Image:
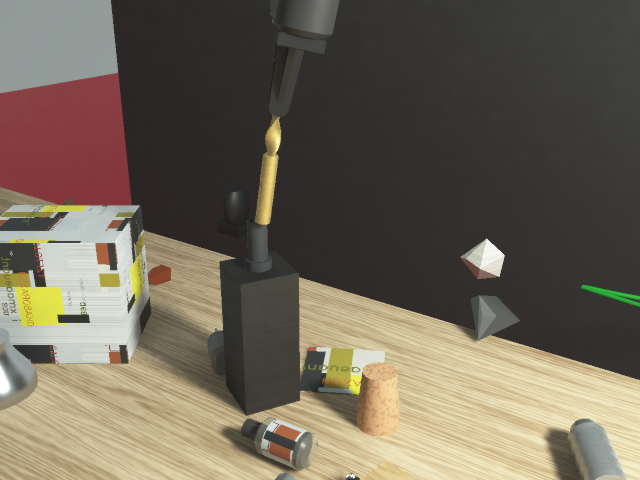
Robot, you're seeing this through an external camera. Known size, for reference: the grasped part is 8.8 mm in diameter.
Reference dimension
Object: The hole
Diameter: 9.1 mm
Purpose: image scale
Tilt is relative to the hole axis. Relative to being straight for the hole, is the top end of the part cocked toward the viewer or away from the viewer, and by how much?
Toward the viewer, 5°

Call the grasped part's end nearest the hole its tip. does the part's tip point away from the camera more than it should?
yes

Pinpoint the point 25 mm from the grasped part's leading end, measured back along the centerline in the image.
(267, 183)

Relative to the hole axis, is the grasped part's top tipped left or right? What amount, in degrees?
8 degrees right

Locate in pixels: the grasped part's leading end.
(262, 222)

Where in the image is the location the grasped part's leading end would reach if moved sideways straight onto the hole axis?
(256, 218)

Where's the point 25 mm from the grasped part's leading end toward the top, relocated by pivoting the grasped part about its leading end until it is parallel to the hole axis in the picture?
(261, 181)

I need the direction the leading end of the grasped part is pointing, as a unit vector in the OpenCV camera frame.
[-0.15, 0.88, 0.45]

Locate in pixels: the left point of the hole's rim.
(249, 220)

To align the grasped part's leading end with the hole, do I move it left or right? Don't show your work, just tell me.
Left

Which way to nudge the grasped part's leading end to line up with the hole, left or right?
Left

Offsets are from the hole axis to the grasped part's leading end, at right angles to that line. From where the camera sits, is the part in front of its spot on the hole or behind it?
in front

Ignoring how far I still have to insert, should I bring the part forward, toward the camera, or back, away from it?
I should bring it back.

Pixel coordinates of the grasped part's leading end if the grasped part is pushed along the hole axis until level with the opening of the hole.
(262, 224)

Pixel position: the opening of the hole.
(256, 220)
